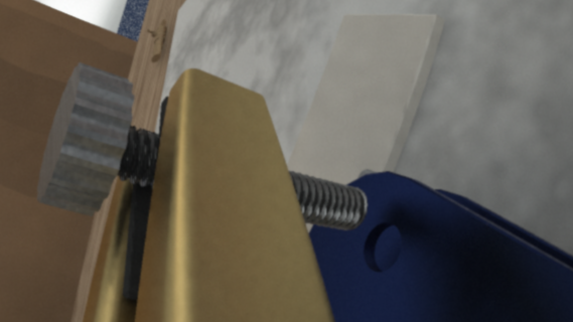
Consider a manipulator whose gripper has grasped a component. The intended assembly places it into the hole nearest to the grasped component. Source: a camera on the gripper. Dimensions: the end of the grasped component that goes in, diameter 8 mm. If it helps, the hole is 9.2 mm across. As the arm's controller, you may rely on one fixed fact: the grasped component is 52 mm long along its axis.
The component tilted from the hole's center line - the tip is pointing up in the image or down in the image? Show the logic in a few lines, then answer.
Tip at [353, 209]
50 mm back along its center line: [74, 137]
If it were straight, that would be at [77, 123]
The difference has a component of 14.8 px down in the image
At about 7.44 px/mm, that's 14.8 / 7.44 = 2.0 mm
Its rear end leans asin(2.0 / 50) = 2° that way, so its tip points up in the image
Answer: Up
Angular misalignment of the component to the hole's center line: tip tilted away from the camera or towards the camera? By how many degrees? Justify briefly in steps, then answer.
Tip at [353, 209]
50 mm back along its center line: [74, 137]
If it were straight, that would be at [77, 123]
The difference has a component of 1.1 px towards the camera
At about 0.95 px/mm, that's 1.1 / 0.95 = 1.2 mm
Its rear end leans asin(1.2 / 50) = 1° that way, so its tip points away from the camera
Answer: Away, 1°
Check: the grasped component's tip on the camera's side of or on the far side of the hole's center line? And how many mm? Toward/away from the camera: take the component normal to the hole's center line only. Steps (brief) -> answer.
Tip at [353, 209], hole at [382, 247]
Gap along the axis ≈ 5.9 mm
Pushed straight in, it lands at [374, 215]
Its miss has a component of 15.2 px away from the camera
Scale that way ≈ 3.86 px/mm
Offset = 15.2 / 3.86 = 3.9 mm
Answer: Far side, 3.9 mm
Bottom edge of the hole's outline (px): [374, 271]
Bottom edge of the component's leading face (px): [348, 230]
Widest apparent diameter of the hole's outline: 51 px
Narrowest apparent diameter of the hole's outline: 36 px
